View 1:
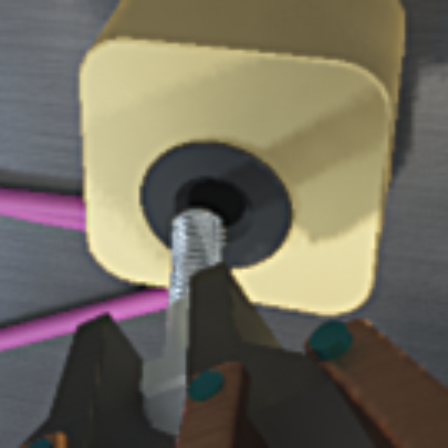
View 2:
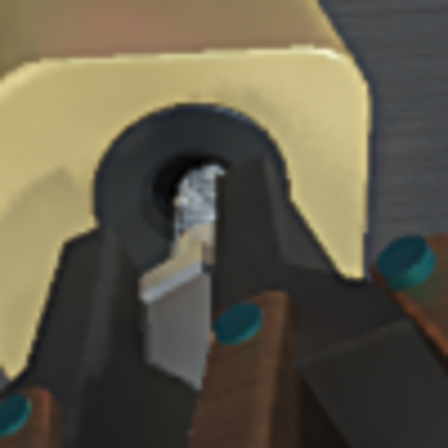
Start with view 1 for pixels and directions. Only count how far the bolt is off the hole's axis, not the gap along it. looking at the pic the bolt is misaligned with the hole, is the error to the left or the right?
to the left
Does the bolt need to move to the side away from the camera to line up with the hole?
No
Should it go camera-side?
Yes.
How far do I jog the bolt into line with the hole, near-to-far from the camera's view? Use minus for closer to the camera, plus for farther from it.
-1.9 mm
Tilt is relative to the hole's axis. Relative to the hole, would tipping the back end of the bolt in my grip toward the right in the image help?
No
